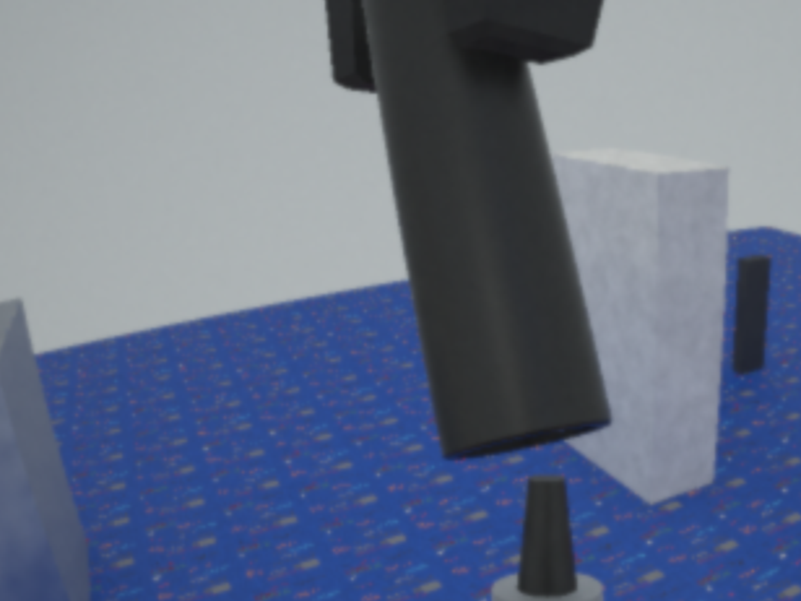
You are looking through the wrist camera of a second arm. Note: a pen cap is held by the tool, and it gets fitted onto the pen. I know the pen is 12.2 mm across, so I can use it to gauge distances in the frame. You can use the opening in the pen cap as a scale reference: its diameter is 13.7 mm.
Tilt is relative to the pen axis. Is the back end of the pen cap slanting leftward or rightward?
It slants leftward.
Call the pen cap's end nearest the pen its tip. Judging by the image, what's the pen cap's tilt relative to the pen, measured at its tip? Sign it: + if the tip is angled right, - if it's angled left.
12°
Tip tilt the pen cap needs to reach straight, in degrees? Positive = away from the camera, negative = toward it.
+13°
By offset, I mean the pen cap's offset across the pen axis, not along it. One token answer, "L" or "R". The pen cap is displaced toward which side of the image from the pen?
L
